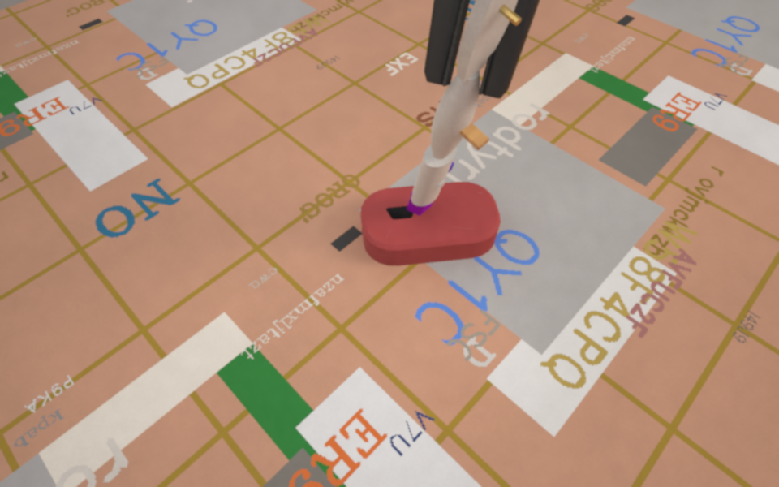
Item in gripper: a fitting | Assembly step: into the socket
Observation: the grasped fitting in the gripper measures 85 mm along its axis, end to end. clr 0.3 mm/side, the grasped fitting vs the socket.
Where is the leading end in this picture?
(420, 206)
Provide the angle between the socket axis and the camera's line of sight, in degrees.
39
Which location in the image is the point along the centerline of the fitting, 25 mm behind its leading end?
(435, 164)
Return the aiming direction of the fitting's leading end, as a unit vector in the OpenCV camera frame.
[-0.10, 0.37, 0.92]
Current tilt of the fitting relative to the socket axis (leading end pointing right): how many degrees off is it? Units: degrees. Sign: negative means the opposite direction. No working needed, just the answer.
-7
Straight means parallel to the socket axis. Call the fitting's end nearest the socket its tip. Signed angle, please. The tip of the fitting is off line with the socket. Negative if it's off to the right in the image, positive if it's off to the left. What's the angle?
7°
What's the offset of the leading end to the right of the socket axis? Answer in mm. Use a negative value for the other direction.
6
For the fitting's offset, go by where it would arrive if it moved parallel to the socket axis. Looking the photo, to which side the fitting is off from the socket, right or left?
Right
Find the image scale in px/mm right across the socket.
3.1
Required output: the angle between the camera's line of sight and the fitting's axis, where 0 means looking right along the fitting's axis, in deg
28
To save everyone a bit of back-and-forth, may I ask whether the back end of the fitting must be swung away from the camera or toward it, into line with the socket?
Away
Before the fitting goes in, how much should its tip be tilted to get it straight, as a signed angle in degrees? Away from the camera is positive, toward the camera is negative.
-13°
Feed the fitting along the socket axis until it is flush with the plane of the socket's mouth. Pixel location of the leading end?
(420, 211)
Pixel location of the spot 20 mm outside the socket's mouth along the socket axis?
(402, 168)
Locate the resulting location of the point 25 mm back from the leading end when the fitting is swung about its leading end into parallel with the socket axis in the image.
(425, 147)
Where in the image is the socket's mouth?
(401, 212)
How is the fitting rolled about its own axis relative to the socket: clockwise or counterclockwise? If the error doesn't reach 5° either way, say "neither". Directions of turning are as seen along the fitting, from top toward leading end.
counterclockwise
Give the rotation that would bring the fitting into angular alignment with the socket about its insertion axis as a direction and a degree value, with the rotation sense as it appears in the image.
clockwise 37 deg
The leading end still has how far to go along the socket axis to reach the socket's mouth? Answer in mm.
2 mm
